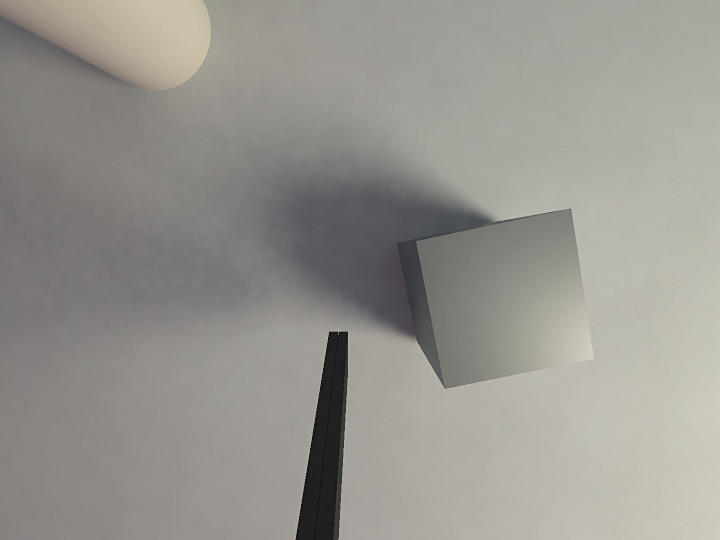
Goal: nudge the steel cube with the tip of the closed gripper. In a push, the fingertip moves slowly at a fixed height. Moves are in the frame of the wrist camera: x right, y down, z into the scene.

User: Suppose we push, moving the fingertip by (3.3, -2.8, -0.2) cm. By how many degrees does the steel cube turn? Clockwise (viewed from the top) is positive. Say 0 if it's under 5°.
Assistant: 14

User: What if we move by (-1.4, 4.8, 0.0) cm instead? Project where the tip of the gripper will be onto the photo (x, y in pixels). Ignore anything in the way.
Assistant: (300, 480)

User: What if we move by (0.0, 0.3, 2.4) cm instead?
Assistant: (342, 343)

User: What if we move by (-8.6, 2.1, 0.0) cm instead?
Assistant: (109, 406)
